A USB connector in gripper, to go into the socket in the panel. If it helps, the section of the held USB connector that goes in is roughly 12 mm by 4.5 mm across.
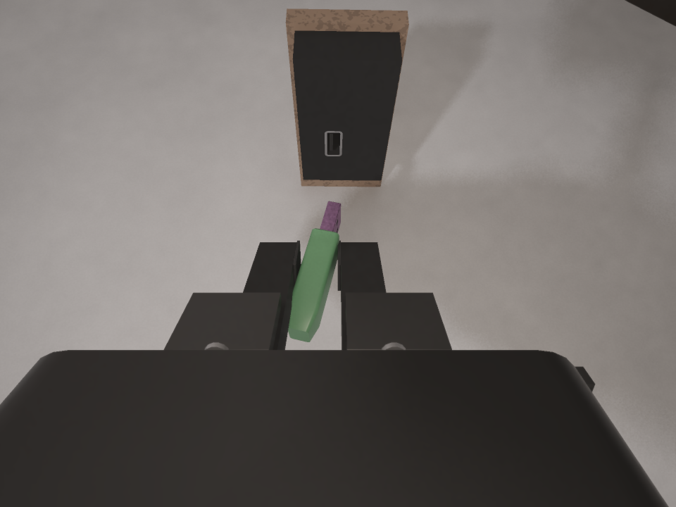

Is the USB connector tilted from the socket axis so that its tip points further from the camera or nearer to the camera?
further
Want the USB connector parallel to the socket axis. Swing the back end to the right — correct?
yes
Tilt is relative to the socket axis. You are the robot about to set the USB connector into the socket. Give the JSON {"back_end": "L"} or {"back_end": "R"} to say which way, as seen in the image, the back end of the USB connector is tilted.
{"back_end": "L"}
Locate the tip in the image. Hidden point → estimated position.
[334, 211]
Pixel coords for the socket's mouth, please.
[333, 144]
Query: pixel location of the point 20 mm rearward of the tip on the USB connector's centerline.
[320, 261]
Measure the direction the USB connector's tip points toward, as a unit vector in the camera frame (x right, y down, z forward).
[0.23, -0.85, 0.47]
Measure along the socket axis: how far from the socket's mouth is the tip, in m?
0.0310 m
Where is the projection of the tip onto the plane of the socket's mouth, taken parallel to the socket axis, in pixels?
[335, 142]
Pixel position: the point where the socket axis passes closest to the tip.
[333, 212]
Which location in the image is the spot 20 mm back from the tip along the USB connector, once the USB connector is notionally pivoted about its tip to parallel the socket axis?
[334, 263]
